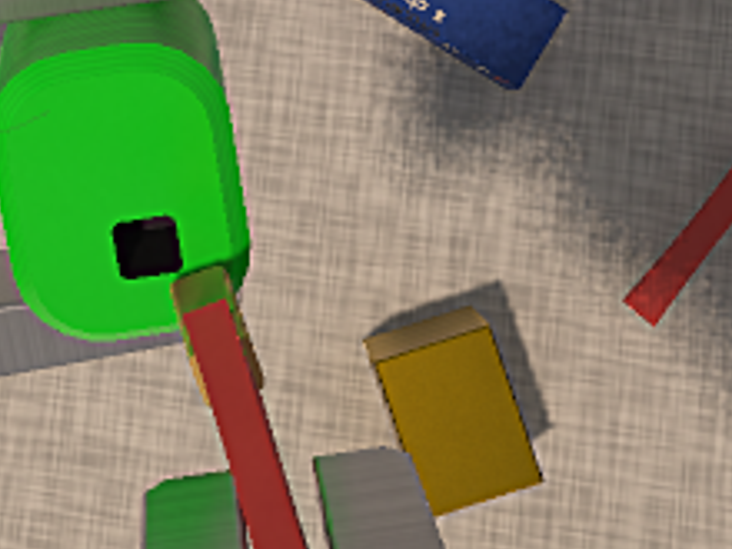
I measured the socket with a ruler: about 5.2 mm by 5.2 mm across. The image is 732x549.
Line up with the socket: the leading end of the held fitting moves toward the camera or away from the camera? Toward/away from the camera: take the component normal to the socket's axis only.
toward

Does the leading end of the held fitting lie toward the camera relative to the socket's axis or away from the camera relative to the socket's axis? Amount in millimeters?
away, 4 mm

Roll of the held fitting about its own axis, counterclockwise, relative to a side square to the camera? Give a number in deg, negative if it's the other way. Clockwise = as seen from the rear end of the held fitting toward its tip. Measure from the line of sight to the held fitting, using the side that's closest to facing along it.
+3

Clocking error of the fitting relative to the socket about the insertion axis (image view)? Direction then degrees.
CCW 10 deg

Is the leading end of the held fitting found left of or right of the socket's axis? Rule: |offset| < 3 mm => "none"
right

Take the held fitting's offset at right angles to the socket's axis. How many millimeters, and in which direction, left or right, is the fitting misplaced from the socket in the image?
4 mm, right

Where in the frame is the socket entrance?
(147,247)

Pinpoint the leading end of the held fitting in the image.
(204,296)

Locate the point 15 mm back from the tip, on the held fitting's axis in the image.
(238,407)

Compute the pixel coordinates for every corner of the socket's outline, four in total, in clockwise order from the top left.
(110,223), (174,213), (184,271), (120,281)

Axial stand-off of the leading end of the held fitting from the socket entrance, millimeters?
1 mm

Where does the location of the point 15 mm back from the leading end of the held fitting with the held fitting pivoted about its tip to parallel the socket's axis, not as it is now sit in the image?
(217,411)

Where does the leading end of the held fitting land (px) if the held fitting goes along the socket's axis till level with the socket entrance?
(203,289)

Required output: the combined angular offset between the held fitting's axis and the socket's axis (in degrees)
6 degrees
